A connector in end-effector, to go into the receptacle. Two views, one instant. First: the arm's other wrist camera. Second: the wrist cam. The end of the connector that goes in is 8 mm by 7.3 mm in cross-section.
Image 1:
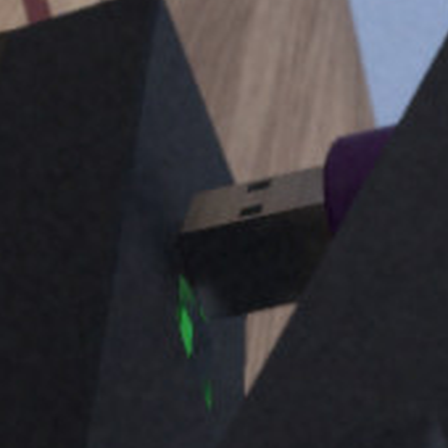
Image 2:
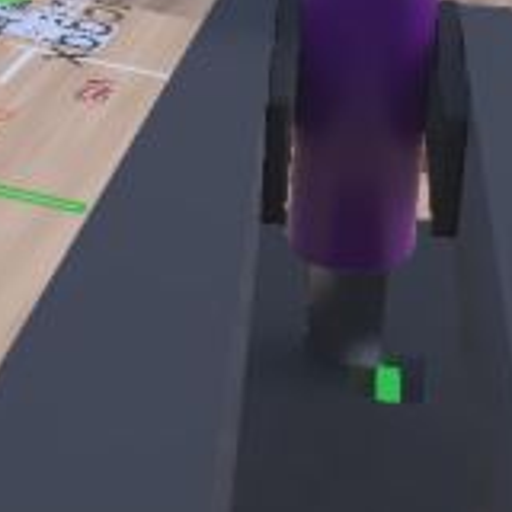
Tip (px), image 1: (199, 253)
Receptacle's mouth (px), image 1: (195, 336)
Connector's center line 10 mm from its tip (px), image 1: (323, 226)
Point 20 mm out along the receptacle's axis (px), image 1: (447, 254)
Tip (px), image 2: (342, 338)
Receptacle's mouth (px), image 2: (389, 377)
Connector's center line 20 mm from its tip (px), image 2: (355, 168)
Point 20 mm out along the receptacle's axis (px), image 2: (403, 185)
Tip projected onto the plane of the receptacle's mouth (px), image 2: (341, 355)
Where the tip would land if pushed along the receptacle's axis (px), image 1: (177, 260)

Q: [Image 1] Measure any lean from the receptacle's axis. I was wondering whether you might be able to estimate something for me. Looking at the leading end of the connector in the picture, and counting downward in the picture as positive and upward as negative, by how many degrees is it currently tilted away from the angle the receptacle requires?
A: -5.3°

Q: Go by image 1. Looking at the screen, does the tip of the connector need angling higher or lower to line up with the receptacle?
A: Lower

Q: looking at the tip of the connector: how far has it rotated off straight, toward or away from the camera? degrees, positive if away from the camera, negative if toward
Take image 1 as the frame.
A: +8.5°

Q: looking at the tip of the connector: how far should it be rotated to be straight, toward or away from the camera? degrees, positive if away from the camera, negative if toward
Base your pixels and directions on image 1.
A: -8.5°

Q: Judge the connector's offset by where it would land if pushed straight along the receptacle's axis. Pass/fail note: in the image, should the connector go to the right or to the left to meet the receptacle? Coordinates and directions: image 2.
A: To the right

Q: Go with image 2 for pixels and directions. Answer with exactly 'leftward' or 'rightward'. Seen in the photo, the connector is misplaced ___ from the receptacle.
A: leftward

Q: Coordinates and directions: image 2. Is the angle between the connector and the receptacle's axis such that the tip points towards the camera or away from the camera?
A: Away

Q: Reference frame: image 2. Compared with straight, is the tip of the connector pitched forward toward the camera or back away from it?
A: The tip is pitched back away from the camera.
